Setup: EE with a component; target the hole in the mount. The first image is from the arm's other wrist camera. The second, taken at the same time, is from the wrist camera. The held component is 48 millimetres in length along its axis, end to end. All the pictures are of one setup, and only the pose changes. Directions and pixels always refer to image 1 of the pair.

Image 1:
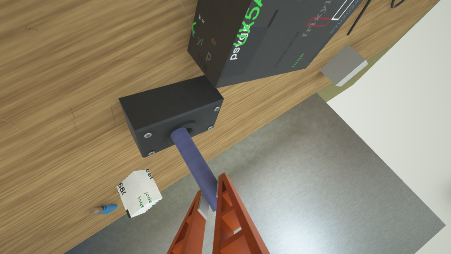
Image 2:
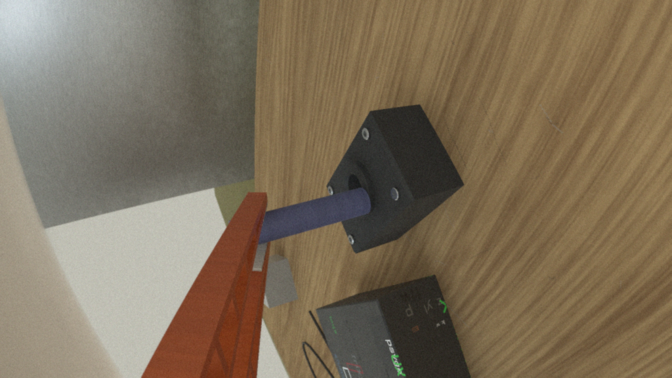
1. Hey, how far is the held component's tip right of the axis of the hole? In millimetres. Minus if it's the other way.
-2.7
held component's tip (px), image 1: [178, 132]
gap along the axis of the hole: 0.7 mm

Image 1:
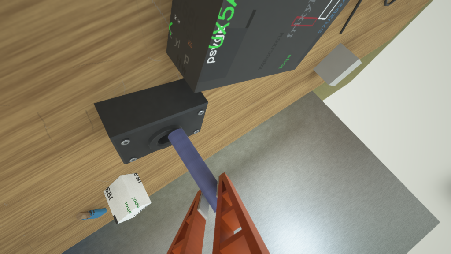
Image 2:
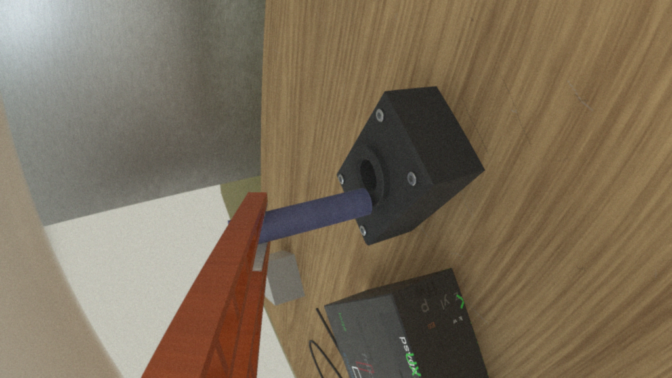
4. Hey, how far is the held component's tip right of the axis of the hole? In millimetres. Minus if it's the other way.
5.8
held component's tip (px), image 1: [175, 133]
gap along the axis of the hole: 2.1 mm

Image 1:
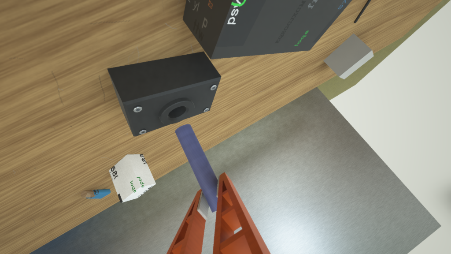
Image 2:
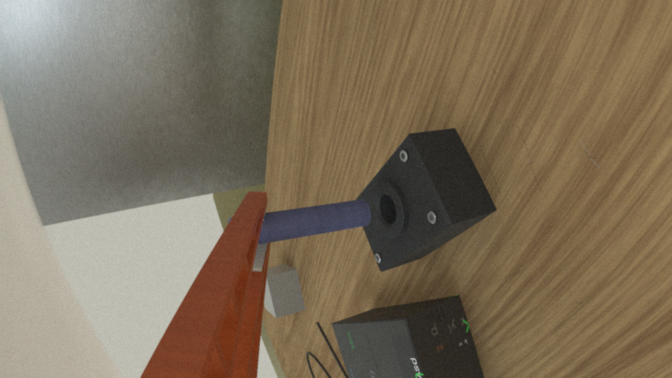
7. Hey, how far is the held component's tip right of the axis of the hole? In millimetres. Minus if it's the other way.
-1.9
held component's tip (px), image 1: [182, 128]
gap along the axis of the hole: 10.5 mm

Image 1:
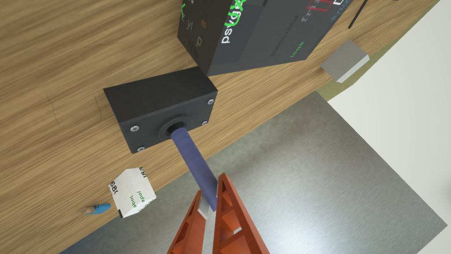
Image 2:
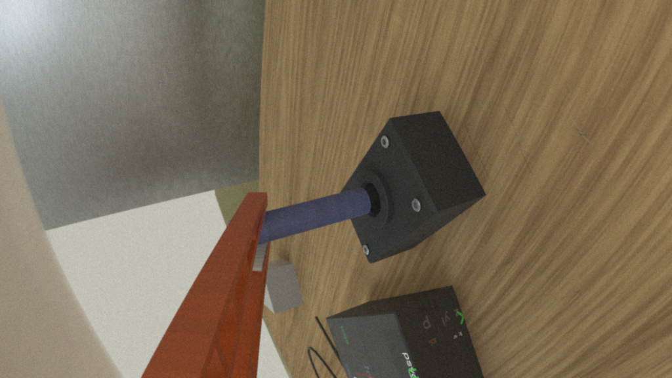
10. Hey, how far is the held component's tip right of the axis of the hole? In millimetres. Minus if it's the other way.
0.0
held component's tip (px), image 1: [178, 132]
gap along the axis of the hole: 2.9 mm

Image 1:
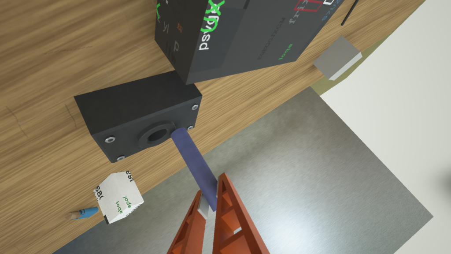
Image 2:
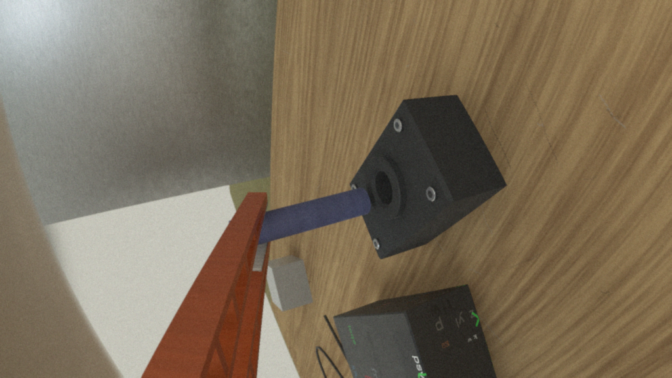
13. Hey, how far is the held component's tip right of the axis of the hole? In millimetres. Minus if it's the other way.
10.8
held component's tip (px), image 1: [178, 132]
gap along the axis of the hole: 2.3 mm

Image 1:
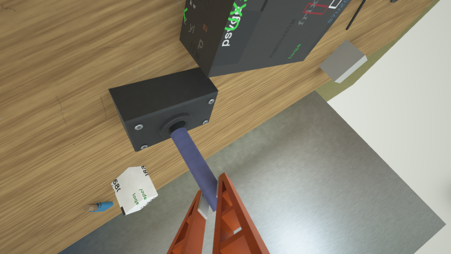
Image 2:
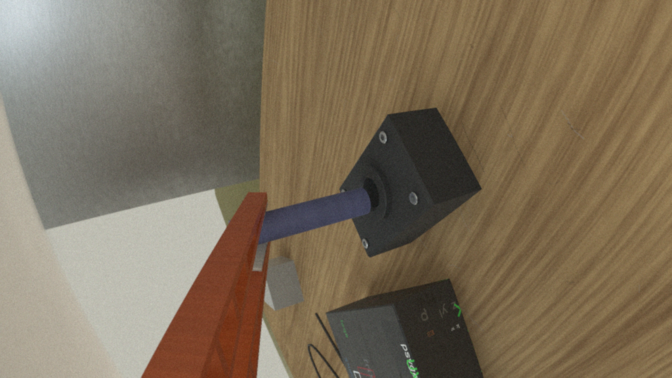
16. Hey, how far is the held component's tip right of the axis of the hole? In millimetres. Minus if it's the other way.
-1.4
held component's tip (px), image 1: [178, 132]
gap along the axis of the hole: 4.7 mm
